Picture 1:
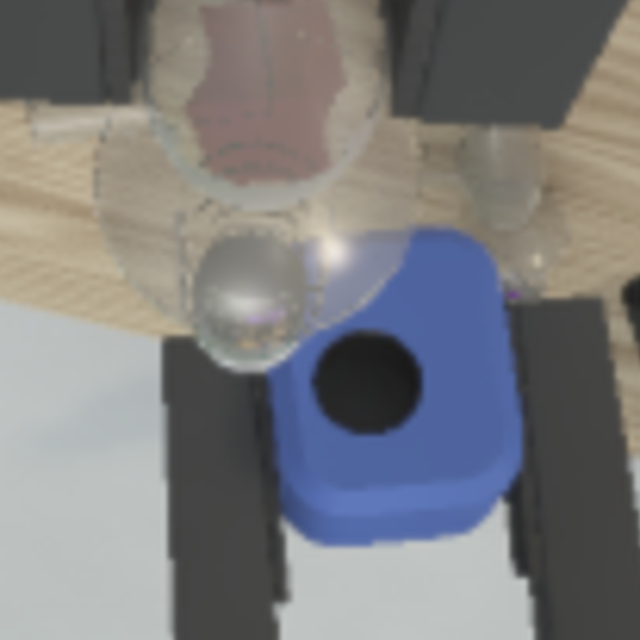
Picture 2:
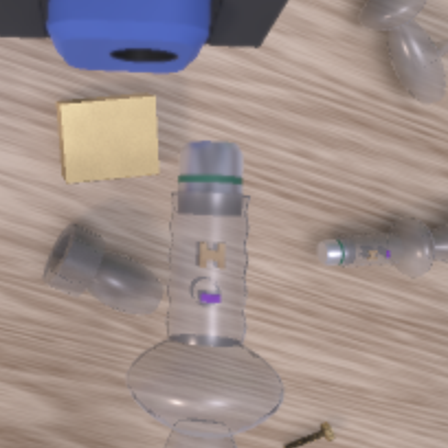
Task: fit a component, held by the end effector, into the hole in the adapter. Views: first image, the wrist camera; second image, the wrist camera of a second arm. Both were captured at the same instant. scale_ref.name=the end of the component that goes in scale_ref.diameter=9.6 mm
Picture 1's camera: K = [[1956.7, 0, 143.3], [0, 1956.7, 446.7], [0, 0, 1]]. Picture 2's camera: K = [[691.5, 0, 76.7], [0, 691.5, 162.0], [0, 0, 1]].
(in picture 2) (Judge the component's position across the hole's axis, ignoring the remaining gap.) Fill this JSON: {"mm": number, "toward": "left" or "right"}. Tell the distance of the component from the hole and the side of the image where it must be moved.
{"mm": 10.8, "toward": "left"}
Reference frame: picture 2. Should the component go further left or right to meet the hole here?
left
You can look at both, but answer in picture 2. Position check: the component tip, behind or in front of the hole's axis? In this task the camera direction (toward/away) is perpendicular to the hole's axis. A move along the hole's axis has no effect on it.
behind
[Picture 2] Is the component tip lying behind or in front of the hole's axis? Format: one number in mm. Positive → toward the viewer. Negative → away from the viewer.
-3.7
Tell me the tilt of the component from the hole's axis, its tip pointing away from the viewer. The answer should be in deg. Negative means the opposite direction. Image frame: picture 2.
3
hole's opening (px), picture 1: (367, 382)
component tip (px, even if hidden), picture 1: (249, 322)
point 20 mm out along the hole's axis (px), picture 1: (386, 313)
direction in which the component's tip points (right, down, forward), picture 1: [0.04, 0.21, 0.98]
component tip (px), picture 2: (211, 144)
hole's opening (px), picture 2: (143, 55)
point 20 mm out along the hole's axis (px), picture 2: (136, 188)
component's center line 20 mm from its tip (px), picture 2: (207, 276)
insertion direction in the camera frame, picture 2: [0.06, -1.00, 0.05]
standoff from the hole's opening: 12.6 mm
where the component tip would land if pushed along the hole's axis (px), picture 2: (215, 62)
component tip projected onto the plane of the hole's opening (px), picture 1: (246, 365)
